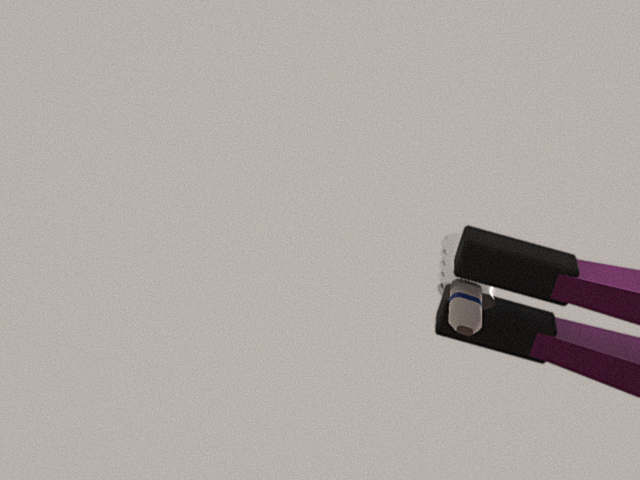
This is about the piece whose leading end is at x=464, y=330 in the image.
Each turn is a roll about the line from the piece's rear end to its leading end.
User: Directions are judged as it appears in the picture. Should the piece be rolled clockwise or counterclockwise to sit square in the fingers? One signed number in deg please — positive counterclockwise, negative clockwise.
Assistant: 1.9
